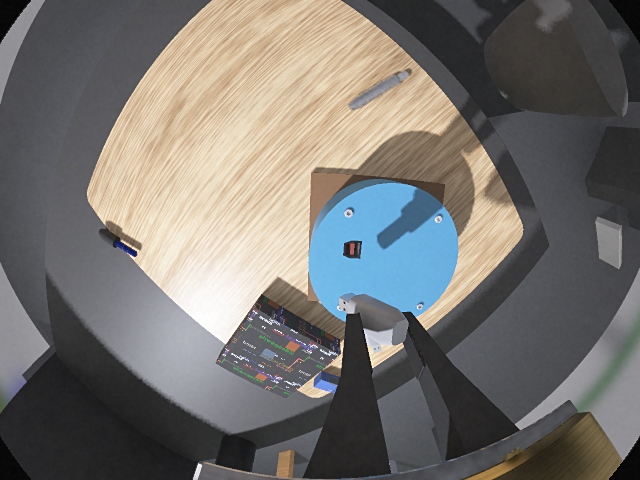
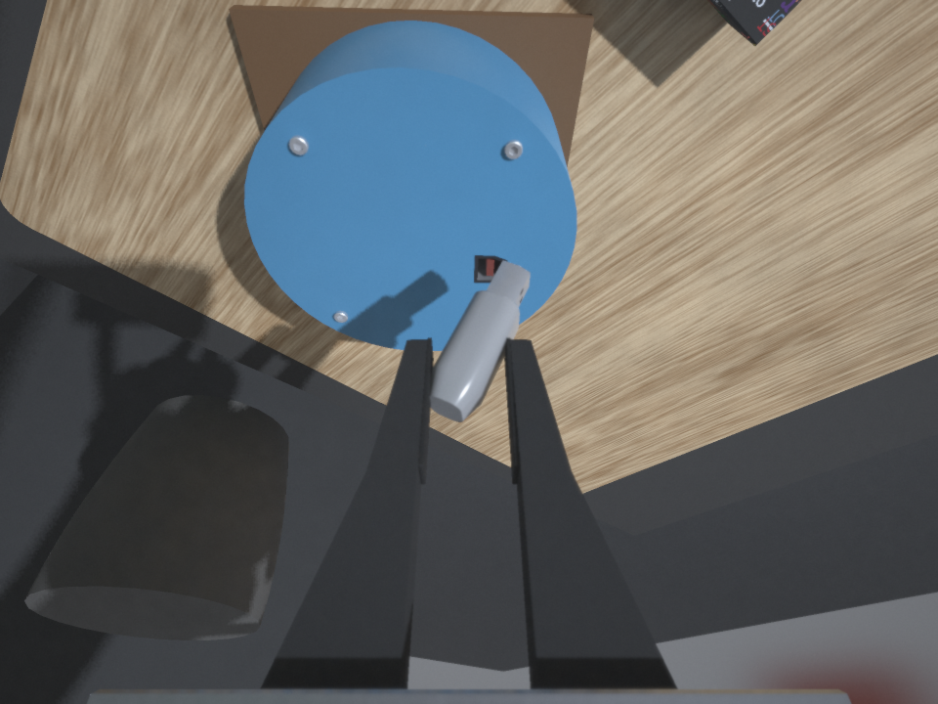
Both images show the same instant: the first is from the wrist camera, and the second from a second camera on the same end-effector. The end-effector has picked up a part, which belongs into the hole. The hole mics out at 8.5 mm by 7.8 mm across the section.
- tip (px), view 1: (345,301)
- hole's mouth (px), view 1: (352,249)
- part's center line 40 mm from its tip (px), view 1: (400,332)
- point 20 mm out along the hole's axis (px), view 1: (357,263)
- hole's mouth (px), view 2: (490,269)
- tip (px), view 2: (516,274)
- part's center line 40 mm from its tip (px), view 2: (445,409)
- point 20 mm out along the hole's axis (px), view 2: (492,313)
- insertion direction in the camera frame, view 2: [0.00, -0.75, 0.66]
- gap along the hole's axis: 24.9 mm
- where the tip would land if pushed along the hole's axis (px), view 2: (510,218)
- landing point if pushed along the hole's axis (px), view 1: (341,278)
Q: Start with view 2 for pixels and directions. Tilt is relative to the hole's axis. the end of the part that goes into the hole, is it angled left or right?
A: right
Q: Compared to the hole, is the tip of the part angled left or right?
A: Right.
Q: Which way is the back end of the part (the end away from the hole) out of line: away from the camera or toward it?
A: Away from the camera
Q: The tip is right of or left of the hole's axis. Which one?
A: right
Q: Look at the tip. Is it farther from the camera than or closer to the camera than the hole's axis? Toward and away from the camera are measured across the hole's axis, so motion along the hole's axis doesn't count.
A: closer
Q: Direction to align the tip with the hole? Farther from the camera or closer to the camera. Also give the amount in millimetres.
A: farther, 17.8 mm
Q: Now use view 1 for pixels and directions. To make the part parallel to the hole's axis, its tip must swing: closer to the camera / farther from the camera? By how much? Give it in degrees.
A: closer, 6°
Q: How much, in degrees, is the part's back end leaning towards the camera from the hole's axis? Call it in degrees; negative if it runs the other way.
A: 6
